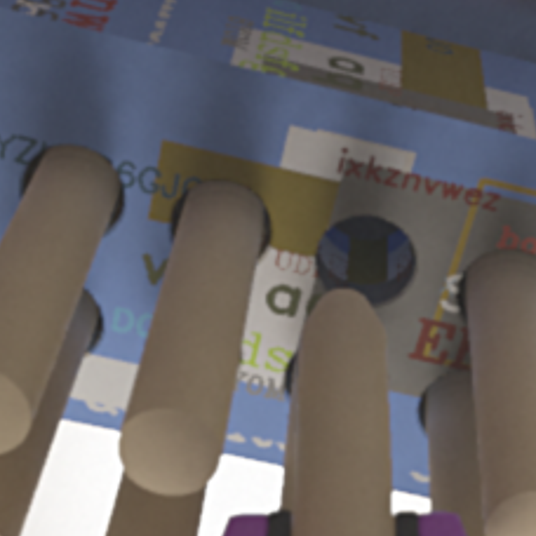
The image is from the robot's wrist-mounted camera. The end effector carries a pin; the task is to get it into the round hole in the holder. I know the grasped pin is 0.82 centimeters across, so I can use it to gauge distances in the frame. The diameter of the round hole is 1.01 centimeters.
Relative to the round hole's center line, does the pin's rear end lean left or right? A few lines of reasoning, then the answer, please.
Leading end at (343, 311)
30 mm back along its center line: (343, 522)
If it were straight, that would be at (330, 502)
The difference has a component of 13.5 px right
At about 12.65 px/mm, that's 13.5 / 12.65 = 1.1 mm
Its rear end leans asin(1.1 / 30) = 2° that way, so its leading end points left
Final answer: Right

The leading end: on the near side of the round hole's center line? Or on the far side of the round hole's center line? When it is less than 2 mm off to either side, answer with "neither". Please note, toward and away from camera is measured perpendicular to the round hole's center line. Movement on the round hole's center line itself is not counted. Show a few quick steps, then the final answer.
Leading end at (343, 311), round hole at (365, 262)
Gap along the axis ≈ 7.5 mm
Pushed straight in, it lands at (345, 273)
Its miss has a component of 12.4 px to the far side
Scale that way ≈ 8.82 px/mm
Offset = 12.4 / 8.82 = 1.4 mm
Final answer: neither

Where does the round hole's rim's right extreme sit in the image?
(415, 265)

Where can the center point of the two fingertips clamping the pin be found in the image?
(343, 532)

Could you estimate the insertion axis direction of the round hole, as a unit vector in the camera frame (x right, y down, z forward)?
[0.03, -0.57, 0.82]
